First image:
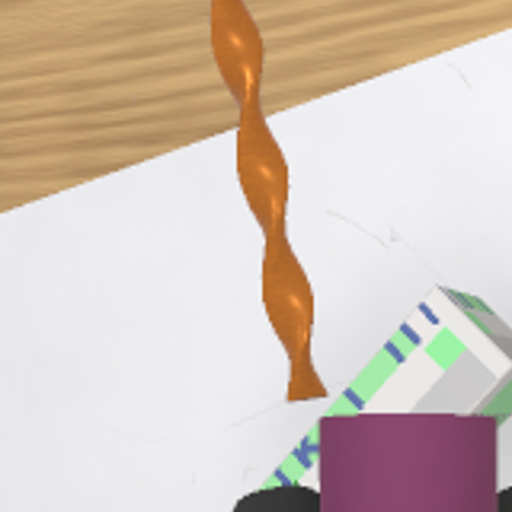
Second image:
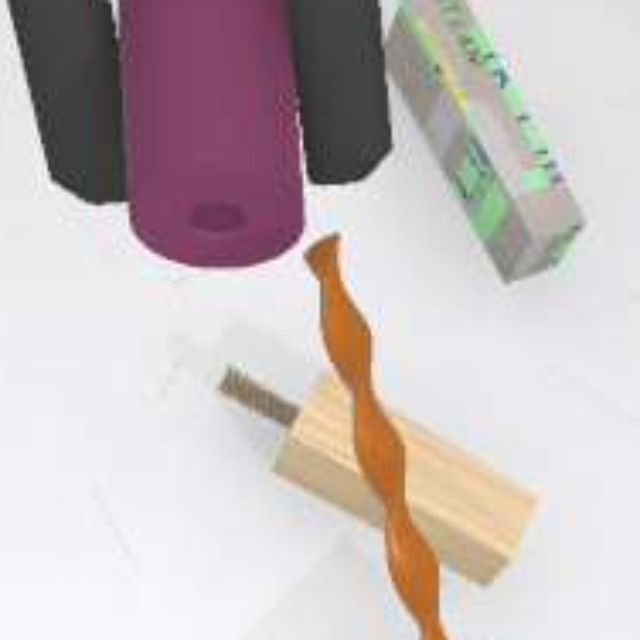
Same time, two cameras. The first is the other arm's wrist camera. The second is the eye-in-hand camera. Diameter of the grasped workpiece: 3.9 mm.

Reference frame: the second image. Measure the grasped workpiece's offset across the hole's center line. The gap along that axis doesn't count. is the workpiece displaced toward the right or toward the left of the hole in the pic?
toward the right

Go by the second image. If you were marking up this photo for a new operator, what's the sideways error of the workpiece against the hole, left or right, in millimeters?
Right, 8 mm

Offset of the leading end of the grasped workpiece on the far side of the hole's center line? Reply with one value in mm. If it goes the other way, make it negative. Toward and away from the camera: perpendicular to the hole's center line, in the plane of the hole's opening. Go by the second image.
1

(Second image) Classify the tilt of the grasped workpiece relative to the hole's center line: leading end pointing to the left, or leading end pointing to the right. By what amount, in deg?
Left, 11°

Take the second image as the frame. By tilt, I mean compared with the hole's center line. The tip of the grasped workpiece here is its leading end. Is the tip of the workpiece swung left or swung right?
It's swung left.
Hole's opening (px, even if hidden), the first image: (408, 419)
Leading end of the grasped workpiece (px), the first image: (308, 398)
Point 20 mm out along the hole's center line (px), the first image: (408, 152)
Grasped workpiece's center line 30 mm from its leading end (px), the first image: (230, 10)
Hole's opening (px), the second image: (218, 221)
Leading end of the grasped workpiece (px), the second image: (321, 246)
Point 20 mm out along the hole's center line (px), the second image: (234, 466)
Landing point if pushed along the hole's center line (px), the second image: (319, 226)
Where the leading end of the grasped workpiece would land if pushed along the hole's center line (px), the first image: (308, 420)
